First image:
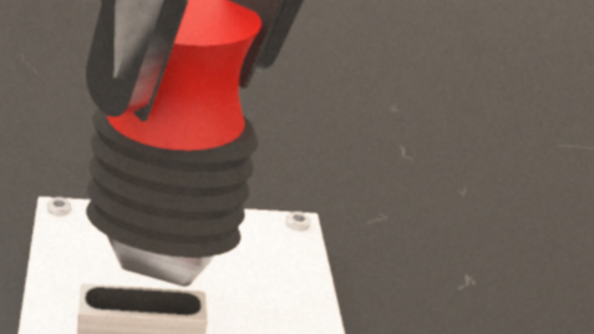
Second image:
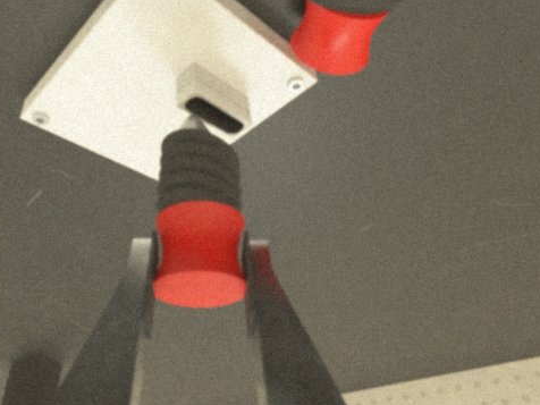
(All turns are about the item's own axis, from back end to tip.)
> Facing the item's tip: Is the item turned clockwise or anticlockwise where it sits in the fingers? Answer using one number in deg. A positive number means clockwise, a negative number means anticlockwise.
29

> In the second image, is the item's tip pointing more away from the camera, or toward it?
Away

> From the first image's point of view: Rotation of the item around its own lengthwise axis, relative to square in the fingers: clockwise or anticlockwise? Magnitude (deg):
29 deg anticlockwise
